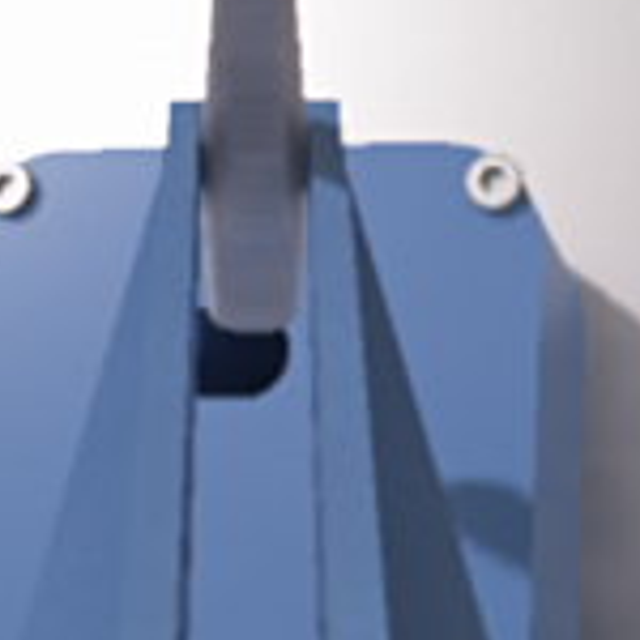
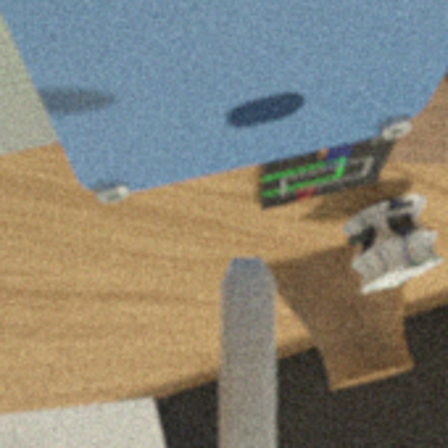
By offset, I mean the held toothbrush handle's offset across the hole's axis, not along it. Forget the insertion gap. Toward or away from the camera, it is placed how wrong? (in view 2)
Too much toward the camera
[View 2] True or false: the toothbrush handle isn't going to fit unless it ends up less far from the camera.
False
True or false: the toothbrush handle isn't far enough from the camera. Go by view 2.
True
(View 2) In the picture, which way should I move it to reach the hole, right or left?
right
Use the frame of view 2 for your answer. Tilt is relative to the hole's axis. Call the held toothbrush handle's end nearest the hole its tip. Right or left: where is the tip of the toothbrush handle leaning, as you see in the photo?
right
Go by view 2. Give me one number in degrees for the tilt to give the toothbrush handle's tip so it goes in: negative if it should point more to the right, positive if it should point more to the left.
+15°
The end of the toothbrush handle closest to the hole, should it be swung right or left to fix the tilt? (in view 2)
It should be swung left.
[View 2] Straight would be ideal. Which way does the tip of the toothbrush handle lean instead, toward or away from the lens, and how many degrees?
Toward the lens, 3°
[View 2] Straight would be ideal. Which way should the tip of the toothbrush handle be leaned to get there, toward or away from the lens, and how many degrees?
Away from the lens, 3°
